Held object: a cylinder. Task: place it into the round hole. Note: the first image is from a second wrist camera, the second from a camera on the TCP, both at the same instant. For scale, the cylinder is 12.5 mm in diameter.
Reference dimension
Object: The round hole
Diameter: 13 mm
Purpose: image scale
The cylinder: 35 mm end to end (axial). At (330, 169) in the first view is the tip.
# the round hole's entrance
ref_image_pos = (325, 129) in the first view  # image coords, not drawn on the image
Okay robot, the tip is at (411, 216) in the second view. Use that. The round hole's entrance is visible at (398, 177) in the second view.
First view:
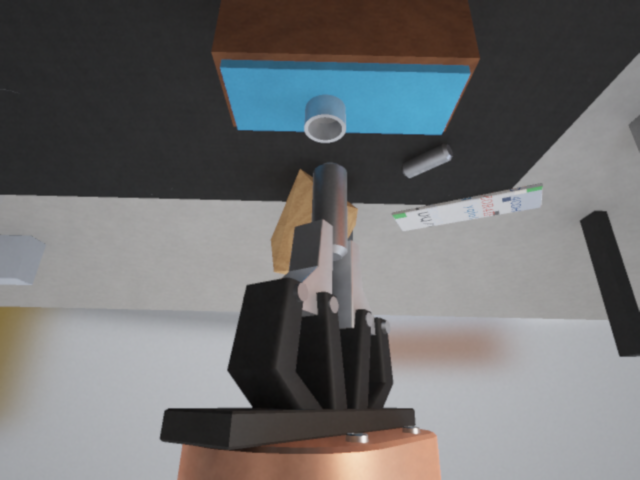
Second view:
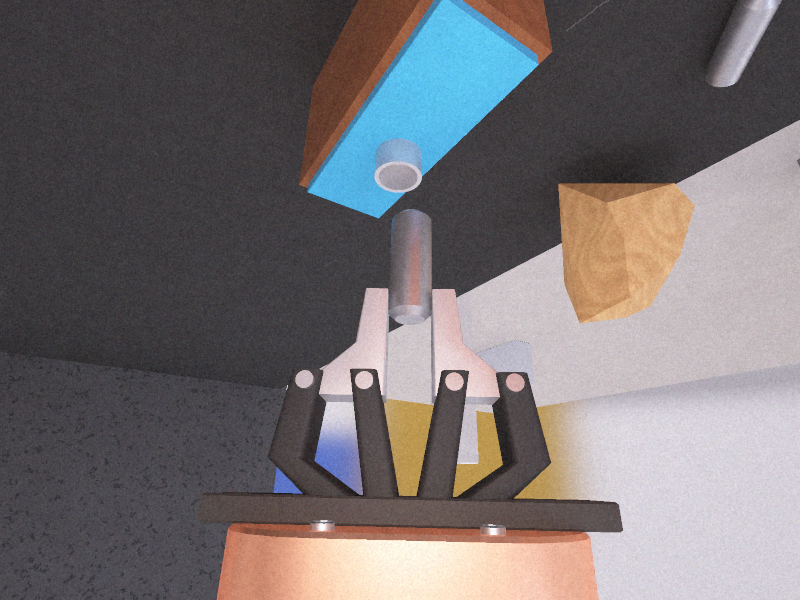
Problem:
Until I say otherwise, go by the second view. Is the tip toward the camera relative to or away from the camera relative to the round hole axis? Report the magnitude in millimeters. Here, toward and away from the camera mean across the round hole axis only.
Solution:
0.3 mm away
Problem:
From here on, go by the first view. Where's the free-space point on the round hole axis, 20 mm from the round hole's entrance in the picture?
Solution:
(324, 174)
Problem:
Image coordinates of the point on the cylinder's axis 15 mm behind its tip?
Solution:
(329, 204)
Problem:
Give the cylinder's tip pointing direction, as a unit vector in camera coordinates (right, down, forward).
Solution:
[0.02, -0.91, 0.40]
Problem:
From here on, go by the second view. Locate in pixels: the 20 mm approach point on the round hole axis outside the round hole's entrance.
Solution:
(396, 229)
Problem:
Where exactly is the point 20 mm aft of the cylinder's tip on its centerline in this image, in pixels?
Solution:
(410, 273)
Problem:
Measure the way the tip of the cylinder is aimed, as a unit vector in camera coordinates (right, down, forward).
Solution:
[0.03, -0.92, 0.40]
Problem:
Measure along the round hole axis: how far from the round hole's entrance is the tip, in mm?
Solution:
15.1 mm
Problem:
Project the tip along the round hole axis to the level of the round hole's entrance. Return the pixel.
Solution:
(412, 178)
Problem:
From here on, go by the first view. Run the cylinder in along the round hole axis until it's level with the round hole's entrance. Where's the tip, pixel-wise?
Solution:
(330, 136)
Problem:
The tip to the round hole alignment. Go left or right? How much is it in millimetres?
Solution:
2.1 mm left
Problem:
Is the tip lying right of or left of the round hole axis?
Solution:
right
